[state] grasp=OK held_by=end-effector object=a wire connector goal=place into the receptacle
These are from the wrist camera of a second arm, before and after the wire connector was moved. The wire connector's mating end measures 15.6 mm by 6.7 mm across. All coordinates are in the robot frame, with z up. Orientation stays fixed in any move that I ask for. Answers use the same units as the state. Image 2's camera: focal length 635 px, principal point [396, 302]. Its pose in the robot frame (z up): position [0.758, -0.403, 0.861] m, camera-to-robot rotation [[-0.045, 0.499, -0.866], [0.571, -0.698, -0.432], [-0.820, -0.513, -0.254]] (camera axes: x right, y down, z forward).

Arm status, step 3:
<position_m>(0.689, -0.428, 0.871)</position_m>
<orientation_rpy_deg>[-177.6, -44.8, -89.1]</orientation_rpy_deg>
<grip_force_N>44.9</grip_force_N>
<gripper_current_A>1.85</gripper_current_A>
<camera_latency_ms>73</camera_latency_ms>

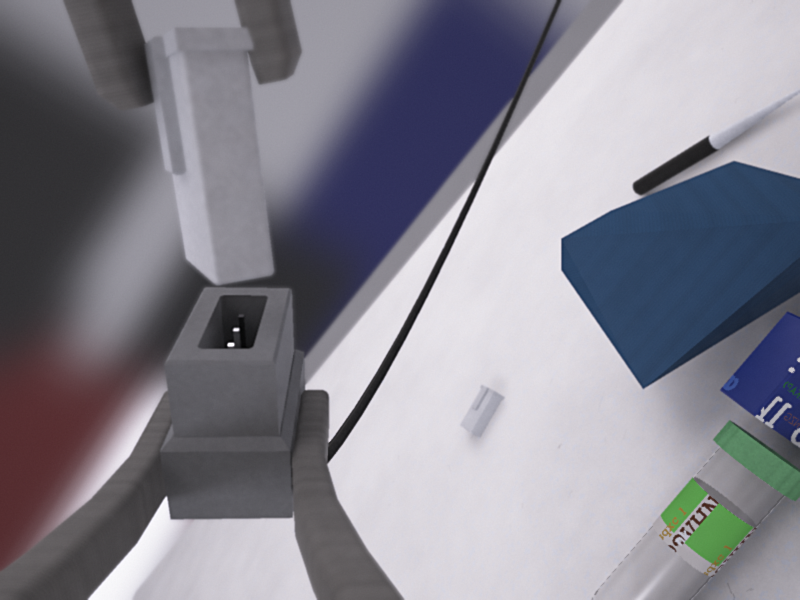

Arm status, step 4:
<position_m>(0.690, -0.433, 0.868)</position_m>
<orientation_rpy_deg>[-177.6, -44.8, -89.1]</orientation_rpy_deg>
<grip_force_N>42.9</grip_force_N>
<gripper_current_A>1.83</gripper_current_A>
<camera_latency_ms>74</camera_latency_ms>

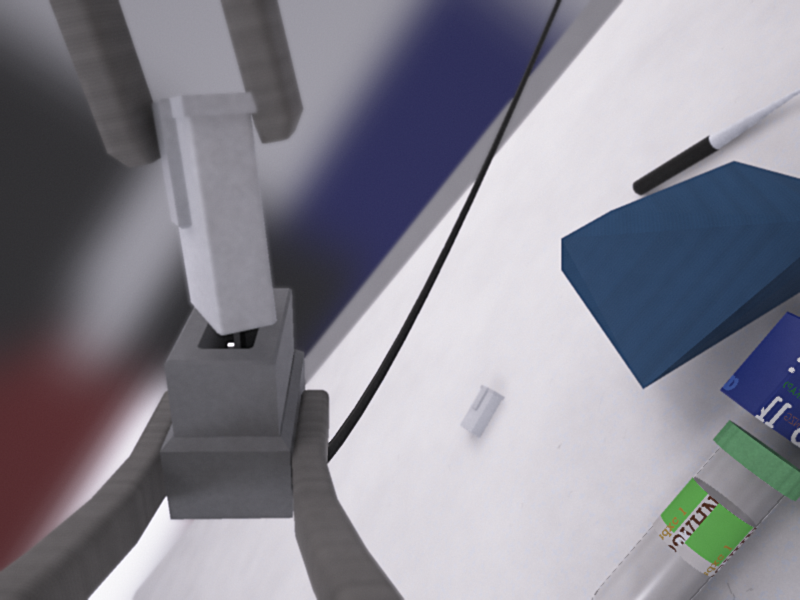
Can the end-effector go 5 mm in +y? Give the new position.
(0.690, -0.428, 0.868)

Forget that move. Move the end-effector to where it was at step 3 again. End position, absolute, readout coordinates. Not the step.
(0.689, -0.428, 0.871)
